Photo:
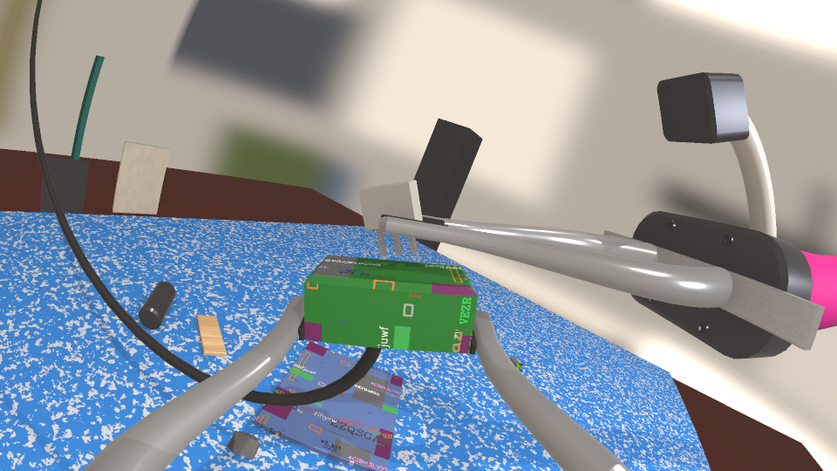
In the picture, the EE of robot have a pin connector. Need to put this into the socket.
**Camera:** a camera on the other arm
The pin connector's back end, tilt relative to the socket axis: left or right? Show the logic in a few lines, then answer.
Tip at x=398, y=254
20 mm back along its center line: x=387, y=189
If it were straight, that would be at x=404, y=188
The difference has a component of 16.7 px left
At about 3.41 px/mm, that's 16.7 / 3.41 = 4.9 mm
Its back end leans asin(4.9 / 20) = 14° that way, so its tip points right
Answer: Left
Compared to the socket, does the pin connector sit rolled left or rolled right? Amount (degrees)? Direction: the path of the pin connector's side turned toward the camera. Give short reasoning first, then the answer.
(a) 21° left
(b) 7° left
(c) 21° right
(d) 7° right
Across its tip, its midline runs from x=381, y=255 to x=416, y=253
Matched to the socket, that would run from x=379, y=257 to x=418, y=251
So it's rolled about 21° left
Answer: a
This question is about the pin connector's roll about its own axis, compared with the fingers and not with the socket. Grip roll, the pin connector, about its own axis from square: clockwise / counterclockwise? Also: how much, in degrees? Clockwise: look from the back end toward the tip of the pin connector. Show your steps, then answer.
Across its tip, its midline runs from x=381, y=255 to x=416, y=253
Square in the fingers, that would run from x=379, y=257 to x=418, y=251
So it's rolled about 22° clockwise
Answer: 22° clockwise
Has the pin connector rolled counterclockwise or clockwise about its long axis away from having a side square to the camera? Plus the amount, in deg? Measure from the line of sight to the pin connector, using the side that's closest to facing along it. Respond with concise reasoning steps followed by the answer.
Across its tip, its midline runs from x=381, y=255 to x=416, y=253
Square to the camera, that would run from x=379, y=257 to x=417, y=251
So it's rolled about 25° clockwise
Answer: 25° clockwise
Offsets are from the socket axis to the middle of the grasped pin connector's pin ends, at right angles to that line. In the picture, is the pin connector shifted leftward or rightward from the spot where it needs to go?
It's shifted rightward.
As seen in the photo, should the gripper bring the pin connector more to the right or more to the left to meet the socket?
It should bring it more to the left.
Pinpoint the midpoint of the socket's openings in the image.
x=384, y=263
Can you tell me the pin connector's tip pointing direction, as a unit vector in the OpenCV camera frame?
[0.15, 0.97, 0.21]
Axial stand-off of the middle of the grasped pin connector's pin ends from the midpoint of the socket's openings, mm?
3.3 mm
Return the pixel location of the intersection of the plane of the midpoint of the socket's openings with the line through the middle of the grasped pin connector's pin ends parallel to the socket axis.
x=398, y=264
